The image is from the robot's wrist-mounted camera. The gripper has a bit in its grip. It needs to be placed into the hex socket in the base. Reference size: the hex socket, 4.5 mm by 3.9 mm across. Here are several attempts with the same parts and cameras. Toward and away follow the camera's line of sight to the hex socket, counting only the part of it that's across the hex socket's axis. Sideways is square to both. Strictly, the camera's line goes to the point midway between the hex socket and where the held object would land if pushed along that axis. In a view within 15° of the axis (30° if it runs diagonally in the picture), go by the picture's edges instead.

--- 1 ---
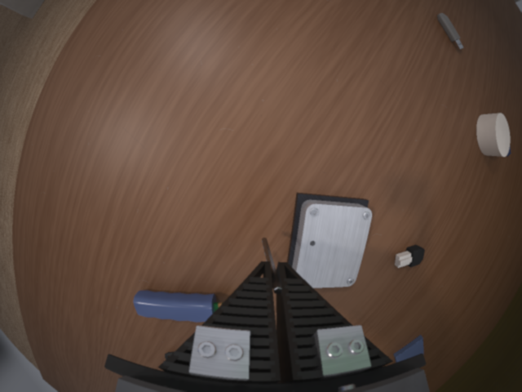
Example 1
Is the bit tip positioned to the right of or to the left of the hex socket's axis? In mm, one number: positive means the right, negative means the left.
-29.3
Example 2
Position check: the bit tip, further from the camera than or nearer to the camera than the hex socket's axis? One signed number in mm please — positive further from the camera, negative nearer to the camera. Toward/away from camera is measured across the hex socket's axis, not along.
-18.3
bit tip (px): [264, 239]

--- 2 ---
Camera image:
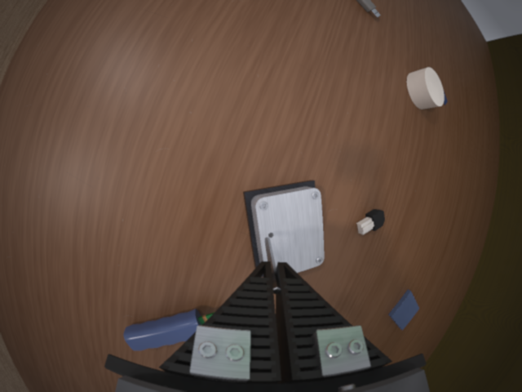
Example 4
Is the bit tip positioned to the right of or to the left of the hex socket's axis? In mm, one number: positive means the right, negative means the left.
-6.7
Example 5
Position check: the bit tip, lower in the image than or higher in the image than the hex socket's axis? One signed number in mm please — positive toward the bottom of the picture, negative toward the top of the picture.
-1.4
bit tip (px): [267, 239]
